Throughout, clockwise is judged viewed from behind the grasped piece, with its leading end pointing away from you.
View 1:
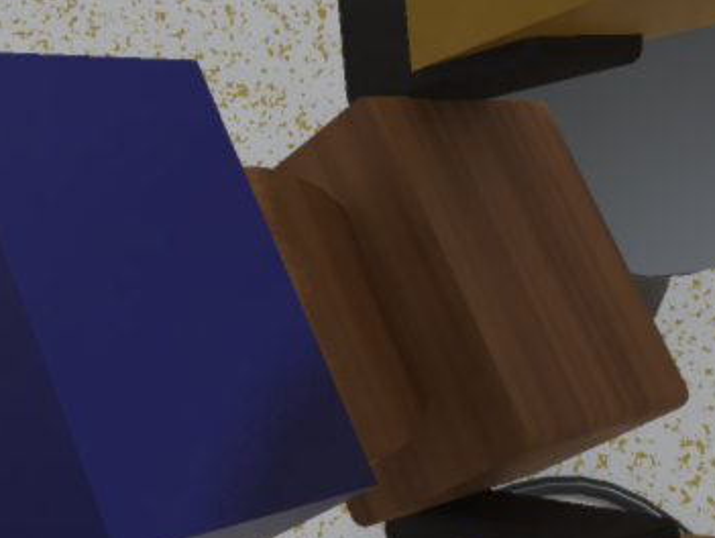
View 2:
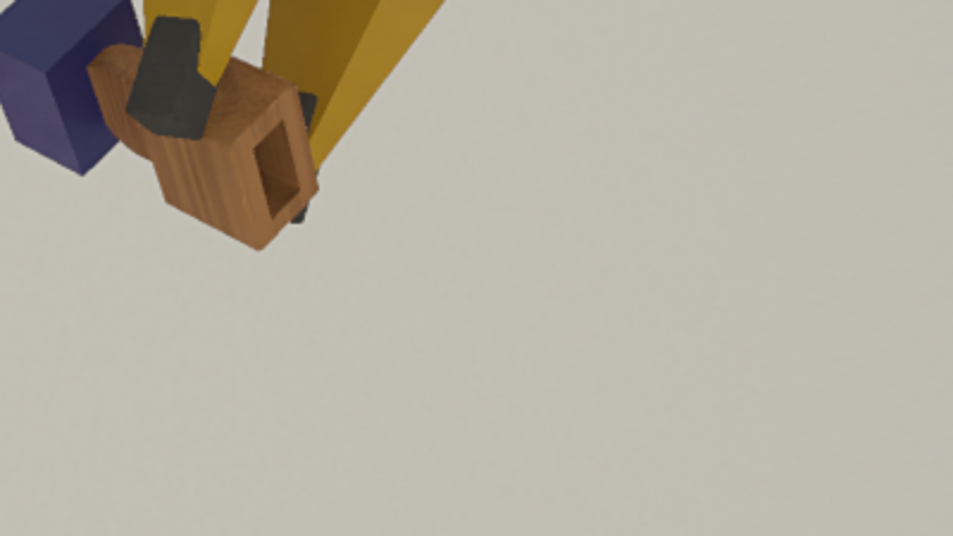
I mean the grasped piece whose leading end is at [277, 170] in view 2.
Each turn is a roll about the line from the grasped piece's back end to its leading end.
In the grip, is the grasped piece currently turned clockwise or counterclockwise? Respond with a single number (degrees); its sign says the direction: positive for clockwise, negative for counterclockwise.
-24
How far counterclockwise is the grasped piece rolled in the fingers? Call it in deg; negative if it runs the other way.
+24
